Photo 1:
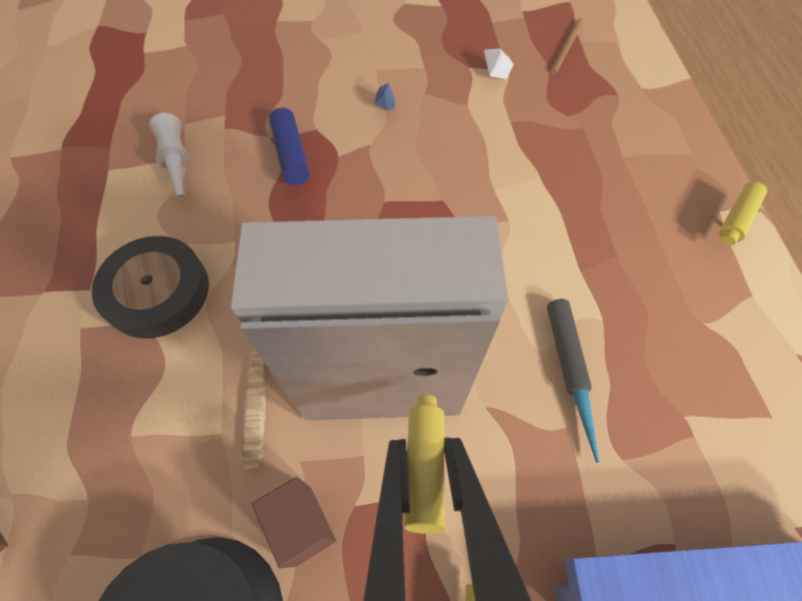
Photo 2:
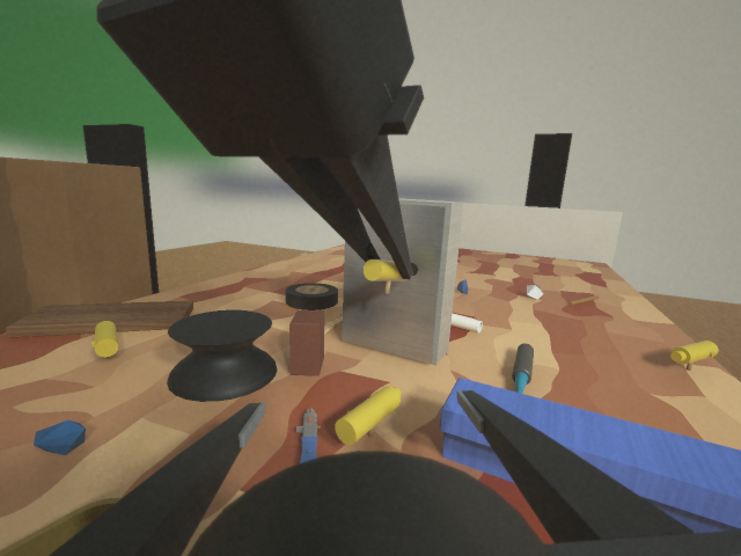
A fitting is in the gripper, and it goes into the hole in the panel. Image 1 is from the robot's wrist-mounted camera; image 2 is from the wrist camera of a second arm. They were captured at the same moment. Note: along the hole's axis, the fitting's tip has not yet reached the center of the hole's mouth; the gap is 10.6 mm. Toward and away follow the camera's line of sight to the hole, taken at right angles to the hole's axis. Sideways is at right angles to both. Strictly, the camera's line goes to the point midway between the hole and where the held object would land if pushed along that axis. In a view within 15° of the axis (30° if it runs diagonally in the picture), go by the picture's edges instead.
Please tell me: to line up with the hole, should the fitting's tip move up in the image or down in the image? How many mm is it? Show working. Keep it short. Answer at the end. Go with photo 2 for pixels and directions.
Tip at [405, 271], hole at [411, 269]
Gap along the axis ≈ 10.6 mm
Pushed straight in, it lands at [411, 269]
Its miss has a component of 0.2 px up in the image
Scale that way ≈ 1.38 px/mm
Offset = 0.2 / 1.38 = 0.1 mm
Answer: down, 0.1 mm
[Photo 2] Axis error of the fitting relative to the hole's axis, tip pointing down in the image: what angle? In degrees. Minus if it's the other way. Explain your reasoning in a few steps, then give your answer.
Tip at [405, 271]
30 mm back along its center line: [384, 270]
If it were straight, that would be at [387, 279]
The difference has a component of 9.5 px up in the image
At about 1.59 px/mm, that's 9.5 / 1.59 = 6.0 mm
Its rear end leans asin(6.0 / 30) = 12° that way, so its tip points down in the image
Answer: 12
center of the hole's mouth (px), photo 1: [425, 372]
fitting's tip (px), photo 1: [426, 399]
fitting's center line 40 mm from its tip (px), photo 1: [424, 511]
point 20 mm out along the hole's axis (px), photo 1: [428, 424]
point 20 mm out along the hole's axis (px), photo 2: [400, 274]
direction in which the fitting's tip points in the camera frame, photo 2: [0.52, 0.01, 0.85]
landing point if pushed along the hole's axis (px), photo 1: [424, 372]
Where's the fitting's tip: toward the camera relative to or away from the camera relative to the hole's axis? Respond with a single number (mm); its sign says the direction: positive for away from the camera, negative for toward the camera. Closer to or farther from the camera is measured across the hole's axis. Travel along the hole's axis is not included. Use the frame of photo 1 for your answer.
-0.1
